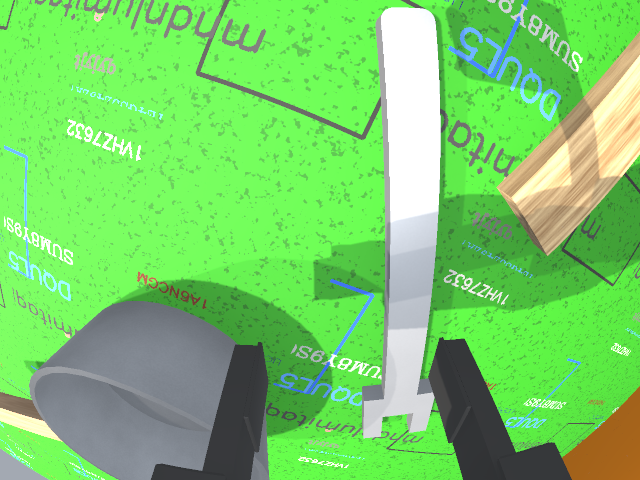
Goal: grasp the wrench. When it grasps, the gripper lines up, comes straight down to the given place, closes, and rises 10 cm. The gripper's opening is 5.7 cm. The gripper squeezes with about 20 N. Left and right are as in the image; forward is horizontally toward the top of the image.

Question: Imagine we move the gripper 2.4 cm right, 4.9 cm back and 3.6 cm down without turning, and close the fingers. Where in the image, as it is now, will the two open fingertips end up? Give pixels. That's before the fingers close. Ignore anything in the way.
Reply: (330, 375) and (438, 369)

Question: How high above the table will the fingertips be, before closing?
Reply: 0.7 cm

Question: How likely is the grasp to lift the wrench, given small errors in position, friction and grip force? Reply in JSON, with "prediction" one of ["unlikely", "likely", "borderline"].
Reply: {"prediction": "likely"}

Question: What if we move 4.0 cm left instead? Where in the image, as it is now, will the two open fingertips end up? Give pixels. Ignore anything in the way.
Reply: (158, 354) and (317, 362)

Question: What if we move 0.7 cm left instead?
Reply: (246, 362) and (415, 359)

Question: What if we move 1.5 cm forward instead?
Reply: (260, 330) and (442, 326)

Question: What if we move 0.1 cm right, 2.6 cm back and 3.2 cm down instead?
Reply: (283, 349) and (406, 346)

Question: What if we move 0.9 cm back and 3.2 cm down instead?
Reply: (277, 321) and (409, 319)

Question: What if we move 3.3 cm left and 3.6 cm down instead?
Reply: (202, 297) and (333, 299)
